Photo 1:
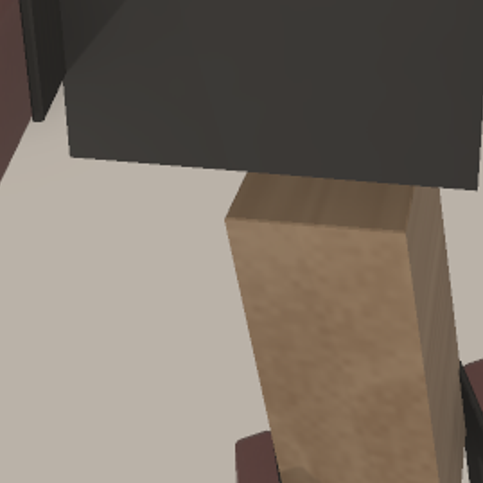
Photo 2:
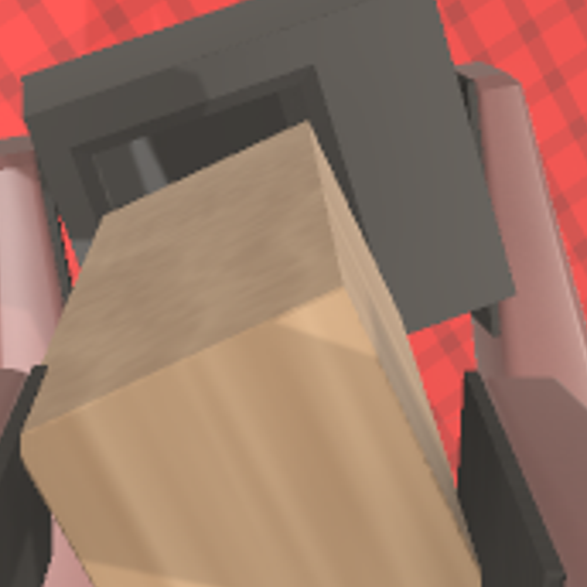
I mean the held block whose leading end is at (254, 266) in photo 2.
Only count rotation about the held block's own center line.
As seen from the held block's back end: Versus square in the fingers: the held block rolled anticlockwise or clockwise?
Anticlockwise
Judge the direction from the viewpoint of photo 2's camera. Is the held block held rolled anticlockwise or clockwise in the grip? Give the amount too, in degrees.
Anticlockwise, 27 degrees
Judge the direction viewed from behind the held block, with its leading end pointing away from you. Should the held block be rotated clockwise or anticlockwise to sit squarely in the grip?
Clockwise
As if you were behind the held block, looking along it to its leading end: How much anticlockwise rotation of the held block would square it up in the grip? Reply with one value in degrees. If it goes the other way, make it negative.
-27
